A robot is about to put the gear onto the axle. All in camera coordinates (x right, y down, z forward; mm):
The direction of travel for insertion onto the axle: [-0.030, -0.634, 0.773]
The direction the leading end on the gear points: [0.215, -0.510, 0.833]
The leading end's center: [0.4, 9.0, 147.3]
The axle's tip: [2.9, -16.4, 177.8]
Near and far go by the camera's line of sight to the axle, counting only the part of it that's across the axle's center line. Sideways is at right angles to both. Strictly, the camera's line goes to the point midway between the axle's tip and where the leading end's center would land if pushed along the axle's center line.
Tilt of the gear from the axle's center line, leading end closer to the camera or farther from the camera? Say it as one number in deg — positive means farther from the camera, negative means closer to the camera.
9
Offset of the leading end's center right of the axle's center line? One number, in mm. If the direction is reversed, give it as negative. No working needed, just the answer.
-3.7
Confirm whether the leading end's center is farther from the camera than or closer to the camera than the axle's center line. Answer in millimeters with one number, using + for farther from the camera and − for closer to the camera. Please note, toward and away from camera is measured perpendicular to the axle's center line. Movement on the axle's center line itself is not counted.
0.1
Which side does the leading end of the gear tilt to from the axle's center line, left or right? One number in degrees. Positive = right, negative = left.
14
